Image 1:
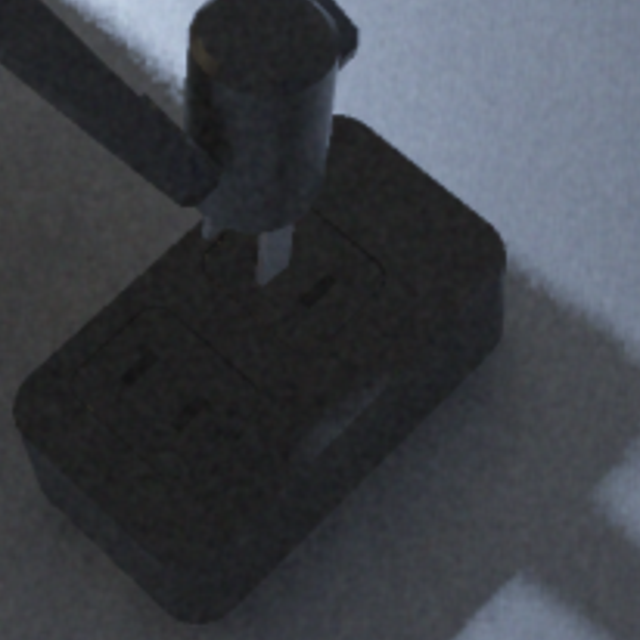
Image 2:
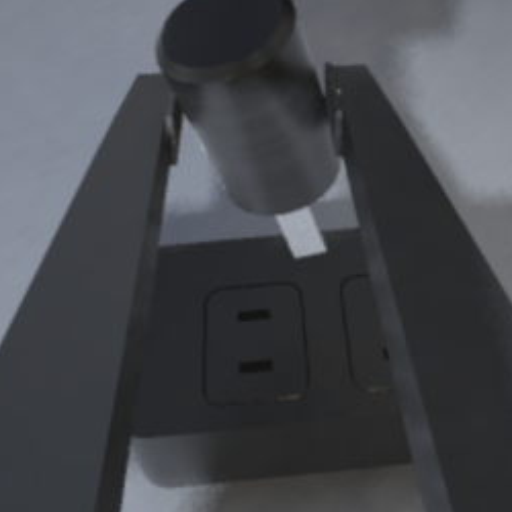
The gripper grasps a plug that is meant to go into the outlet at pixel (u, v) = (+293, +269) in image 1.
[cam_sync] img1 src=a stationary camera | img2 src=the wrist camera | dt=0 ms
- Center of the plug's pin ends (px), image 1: [245, 251]
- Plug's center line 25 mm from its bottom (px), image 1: [253, 158]
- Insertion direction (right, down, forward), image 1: [0.02, 0.55, 0.84]
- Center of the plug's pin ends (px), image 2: [308, 225]
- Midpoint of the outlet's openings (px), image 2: [254, 340]
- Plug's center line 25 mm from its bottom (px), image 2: [275, 148]
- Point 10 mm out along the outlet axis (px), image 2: [250, 317]
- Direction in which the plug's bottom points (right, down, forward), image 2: [0.24, 0.67, 0.70]
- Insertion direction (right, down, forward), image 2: [0.04, 0.71, 0.70]
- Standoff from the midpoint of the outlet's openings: 34.1 mm
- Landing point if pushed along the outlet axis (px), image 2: [314, 313]
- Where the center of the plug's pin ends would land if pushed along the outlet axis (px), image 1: [259, 339]

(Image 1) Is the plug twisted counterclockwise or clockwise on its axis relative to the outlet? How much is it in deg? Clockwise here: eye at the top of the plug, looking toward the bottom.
0 deg

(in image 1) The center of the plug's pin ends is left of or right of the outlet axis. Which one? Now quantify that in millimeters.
7.8 mm left

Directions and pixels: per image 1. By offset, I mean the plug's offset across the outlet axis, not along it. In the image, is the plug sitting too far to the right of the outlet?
No

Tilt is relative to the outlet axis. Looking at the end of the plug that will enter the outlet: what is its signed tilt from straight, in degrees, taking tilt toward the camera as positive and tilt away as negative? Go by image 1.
8°

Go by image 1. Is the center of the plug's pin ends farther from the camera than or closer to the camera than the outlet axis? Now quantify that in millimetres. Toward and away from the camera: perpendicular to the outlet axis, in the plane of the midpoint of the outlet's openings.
12.9 mm closer

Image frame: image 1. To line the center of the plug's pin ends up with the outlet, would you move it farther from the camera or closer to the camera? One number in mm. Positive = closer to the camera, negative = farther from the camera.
-12.9
